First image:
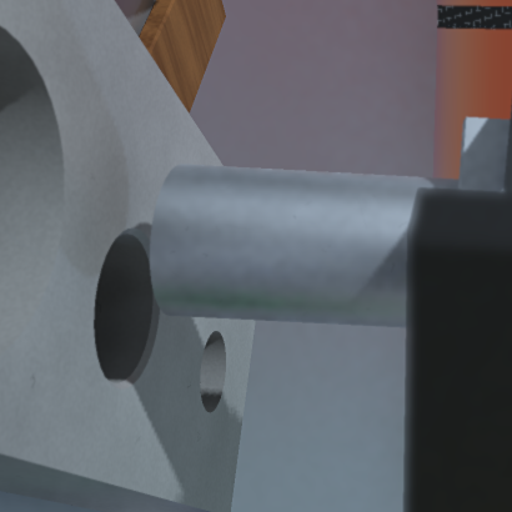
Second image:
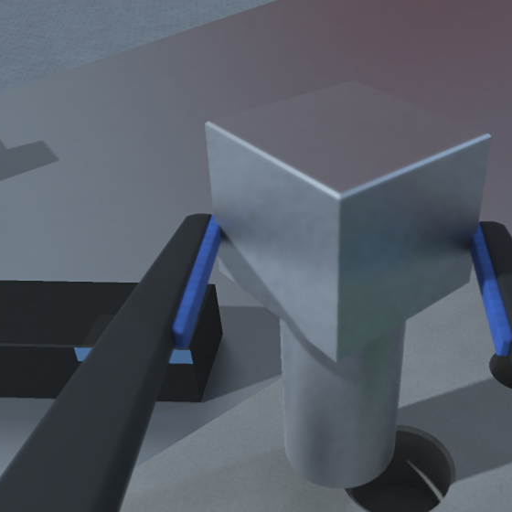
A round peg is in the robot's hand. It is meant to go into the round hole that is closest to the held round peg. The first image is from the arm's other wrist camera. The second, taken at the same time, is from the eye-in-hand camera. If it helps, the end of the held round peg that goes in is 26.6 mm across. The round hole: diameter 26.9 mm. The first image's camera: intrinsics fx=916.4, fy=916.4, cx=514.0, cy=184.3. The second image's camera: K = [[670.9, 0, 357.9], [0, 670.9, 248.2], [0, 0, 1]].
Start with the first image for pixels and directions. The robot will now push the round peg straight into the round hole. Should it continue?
No. Swing the round peg's tail end 2° up in the image, pivoting on its leading end. Move the round peg 12.2 mm down in the image and 7.4 mm farther from the camera. Then push it straight in.
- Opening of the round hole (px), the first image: (130, 307)
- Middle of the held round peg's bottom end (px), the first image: (178, 239)
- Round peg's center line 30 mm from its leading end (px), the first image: (349, 248)
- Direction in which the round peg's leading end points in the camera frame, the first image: [-1.00, -0.06, -0.02]
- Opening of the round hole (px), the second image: (397, 469)
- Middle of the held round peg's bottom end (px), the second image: (339, 442)
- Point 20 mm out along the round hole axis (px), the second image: (399, 413)
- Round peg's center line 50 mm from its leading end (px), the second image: (344, 274)
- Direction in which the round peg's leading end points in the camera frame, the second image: [-0.03, 0.84, 0.55]
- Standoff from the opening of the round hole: 10.8 mm
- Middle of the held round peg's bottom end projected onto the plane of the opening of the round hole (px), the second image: (341, 471)
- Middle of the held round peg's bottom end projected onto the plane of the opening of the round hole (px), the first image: (116, 238)

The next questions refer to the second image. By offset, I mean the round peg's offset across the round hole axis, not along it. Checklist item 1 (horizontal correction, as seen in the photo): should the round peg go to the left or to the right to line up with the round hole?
Right

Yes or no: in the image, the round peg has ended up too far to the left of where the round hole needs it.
Yes
